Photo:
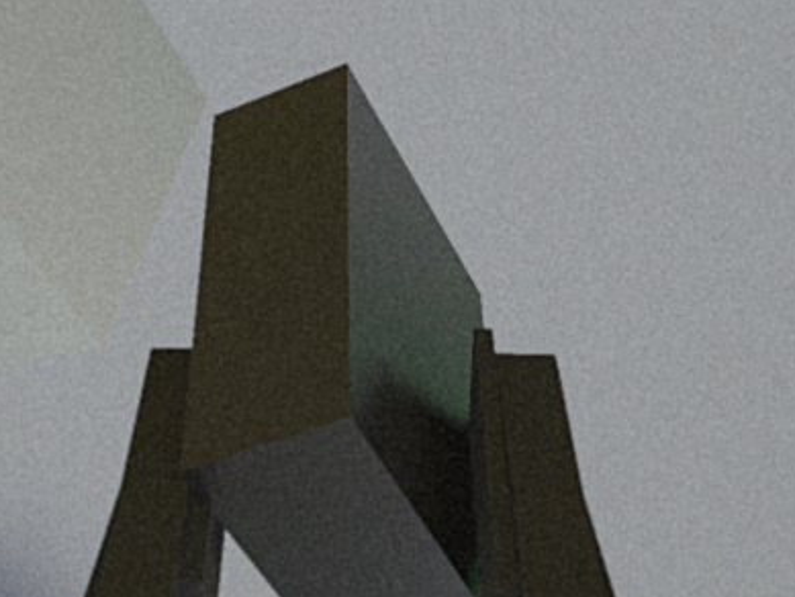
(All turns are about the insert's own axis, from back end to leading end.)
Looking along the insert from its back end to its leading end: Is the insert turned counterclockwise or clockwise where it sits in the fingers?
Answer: Counterclockwise
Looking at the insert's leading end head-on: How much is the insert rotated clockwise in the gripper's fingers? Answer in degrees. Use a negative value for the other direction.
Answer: 26
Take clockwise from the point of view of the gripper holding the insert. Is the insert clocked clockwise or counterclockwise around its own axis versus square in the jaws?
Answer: Counterclockwise
